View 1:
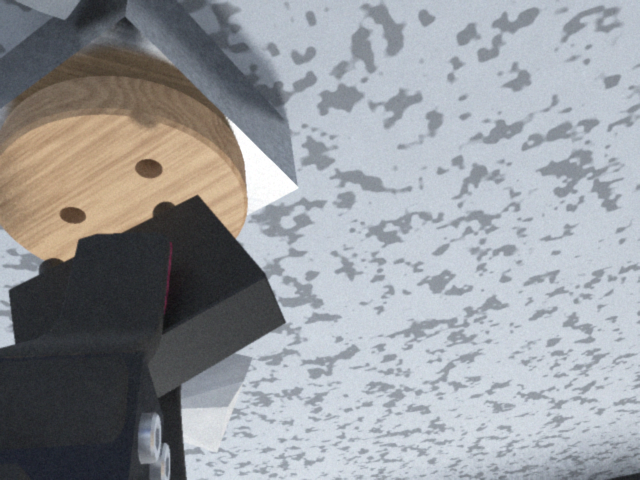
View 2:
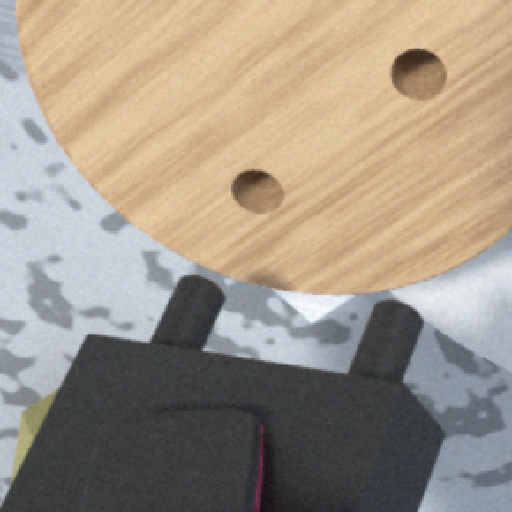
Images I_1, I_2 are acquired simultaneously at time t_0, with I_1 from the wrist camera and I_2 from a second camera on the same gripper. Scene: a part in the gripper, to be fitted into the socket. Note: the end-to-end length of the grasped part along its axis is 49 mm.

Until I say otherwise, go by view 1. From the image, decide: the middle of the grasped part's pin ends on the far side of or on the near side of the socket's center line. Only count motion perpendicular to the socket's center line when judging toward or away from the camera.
near side
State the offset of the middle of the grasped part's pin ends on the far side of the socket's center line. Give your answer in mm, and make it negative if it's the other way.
-8.1
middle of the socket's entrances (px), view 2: [335, 135]
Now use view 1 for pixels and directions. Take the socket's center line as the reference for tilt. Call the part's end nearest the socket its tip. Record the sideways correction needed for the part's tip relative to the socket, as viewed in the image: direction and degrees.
Right, 13°
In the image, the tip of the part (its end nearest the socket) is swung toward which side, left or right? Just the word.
left
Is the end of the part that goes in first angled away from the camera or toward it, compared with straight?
away
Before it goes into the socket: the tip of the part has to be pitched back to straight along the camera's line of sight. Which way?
Toward the lens
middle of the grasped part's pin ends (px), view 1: [109, 239]
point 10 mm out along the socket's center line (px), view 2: [328, 181]
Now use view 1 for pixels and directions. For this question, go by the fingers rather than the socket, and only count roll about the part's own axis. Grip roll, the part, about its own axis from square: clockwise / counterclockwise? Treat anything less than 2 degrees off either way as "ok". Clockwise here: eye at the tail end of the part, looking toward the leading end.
counterclockwise
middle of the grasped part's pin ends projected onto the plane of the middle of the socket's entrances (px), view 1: [118, 171]
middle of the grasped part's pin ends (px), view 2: [298, 297]
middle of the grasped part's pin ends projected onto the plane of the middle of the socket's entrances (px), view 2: [315, 187]
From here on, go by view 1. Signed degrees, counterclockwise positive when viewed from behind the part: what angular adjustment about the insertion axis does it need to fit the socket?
+21
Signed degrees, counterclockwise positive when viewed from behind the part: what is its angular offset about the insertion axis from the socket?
-21
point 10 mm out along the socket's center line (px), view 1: [106, 222]
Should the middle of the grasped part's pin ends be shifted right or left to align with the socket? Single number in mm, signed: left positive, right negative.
+1.3
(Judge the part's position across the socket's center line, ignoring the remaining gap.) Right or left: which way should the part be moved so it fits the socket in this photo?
left
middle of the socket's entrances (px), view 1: [109, 192]
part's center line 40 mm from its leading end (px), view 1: [153, 335]
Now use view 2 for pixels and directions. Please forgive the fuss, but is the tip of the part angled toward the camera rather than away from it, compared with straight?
Yes
